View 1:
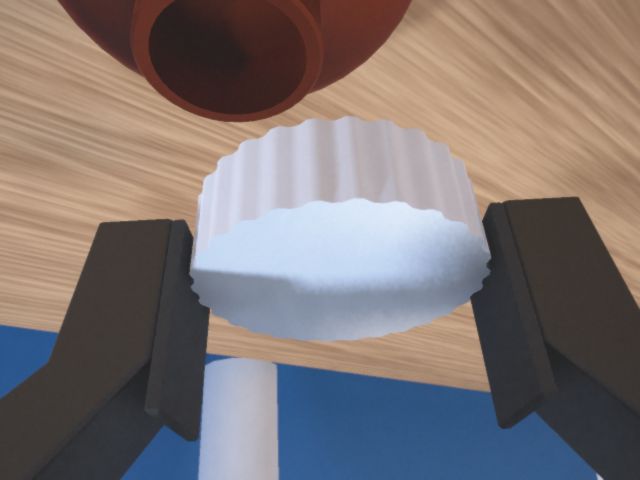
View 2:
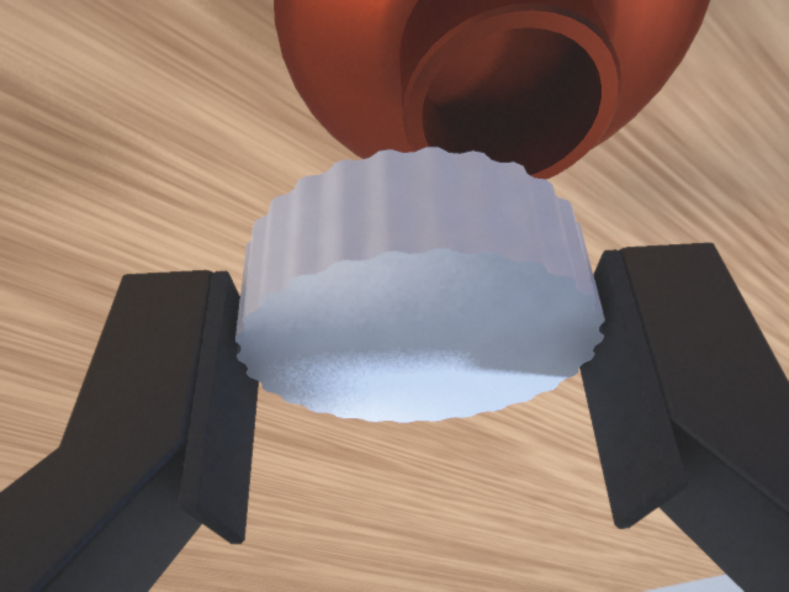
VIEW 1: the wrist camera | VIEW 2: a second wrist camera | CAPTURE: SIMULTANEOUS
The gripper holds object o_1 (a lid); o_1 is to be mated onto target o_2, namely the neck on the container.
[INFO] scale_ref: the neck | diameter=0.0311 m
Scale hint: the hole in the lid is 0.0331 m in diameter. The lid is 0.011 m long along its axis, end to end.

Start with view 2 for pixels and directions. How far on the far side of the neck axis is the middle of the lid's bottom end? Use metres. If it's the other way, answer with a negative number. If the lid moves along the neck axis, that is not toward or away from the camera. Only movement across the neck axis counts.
-0.0040
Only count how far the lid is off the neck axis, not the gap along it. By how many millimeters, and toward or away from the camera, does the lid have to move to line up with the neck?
4.0 mm away from the camera.
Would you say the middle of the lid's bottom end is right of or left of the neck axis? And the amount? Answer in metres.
0.0149 m left
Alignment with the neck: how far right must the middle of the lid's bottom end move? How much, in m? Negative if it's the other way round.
0.0149
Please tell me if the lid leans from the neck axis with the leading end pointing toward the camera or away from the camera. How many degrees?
5 deg toward
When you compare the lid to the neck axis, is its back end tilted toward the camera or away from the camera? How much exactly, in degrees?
5 deg away
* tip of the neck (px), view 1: (229, 60)
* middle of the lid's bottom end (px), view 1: (334, 217)
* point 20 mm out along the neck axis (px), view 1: (225, 159)
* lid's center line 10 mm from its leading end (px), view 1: (338, 281)
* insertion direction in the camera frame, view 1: [-0.04, -0.89, 0.45]
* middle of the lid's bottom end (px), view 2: (412, 270)
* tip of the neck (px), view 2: (510, 113)
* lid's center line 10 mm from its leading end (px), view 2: (418, 348)
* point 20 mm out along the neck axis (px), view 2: (532, 211)
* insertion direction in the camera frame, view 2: [-0.01, -0.80, 0.60]
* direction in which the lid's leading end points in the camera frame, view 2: [-0.03, -0.85, 0.53]
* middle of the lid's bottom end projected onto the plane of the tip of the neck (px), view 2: (403, 110)
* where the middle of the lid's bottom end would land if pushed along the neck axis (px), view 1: (322, 61)
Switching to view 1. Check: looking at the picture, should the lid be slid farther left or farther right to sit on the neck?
Farther left
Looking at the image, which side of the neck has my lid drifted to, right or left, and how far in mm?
Right, 15.4 mm
